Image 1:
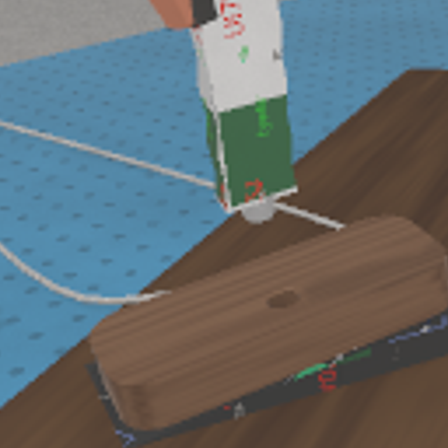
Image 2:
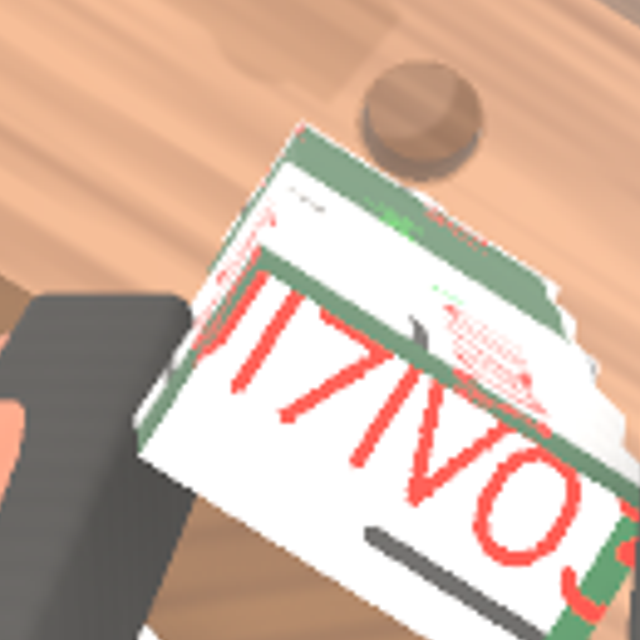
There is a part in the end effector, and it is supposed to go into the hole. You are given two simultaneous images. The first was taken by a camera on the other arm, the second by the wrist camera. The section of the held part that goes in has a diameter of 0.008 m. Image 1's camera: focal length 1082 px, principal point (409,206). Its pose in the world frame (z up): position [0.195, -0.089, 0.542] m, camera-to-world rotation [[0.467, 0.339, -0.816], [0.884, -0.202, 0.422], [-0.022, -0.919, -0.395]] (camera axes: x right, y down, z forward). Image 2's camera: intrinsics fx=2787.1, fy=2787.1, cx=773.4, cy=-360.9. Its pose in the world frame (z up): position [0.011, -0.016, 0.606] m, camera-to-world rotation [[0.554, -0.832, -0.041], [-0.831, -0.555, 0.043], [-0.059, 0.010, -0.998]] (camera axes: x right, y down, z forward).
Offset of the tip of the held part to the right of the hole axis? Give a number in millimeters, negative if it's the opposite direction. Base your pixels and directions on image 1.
-1.1
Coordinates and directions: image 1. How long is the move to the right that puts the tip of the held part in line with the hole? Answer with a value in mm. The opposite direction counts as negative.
+1.1
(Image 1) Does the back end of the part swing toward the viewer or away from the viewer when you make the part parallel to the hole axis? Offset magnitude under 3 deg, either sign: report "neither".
away
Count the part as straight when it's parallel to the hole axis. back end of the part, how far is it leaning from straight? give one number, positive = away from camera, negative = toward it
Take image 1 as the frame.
-11°
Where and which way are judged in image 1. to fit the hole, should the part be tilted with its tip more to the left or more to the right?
right
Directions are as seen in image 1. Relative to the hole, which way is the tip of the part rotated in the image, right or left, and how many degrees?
Left, 5 degrees
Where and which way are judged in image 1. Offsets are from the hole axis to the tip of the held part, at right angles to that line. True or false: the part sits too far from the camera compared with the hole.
True
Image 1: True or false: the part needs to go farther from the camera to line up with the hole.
False
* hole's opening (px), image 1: (283,298)
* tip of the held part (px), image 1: (258,212)
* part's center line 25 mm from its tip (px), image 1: (248,126)
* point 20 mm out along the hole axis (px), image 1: (267,230)
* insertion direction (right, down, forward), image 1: [0.14, 0.88, 0.45]
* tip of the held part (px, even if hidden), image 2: (392,251)
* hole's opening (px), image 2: (420,124)
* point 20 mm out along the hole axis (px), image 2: (397,206)
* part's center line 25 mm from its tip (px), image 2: (394,305)
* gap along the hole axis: 24.9 mm
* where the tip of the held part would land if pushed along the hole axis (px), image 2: (421,144)
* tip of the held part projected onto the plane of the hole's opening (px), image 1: (278,297)
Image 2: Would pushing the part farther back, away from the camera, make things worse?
Yes
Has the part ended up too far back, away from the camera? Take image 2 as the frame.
Yes
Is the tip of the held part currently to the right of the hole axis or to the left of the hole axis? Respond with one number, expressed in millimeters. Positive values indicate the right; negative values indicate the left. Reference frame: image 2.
+0.4
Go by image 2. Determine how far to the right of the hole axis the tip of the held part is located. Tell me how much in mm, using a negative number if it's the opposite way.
+0.4
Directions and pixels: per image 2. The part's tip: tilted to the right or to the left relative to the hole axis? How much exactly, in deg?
2 deg left
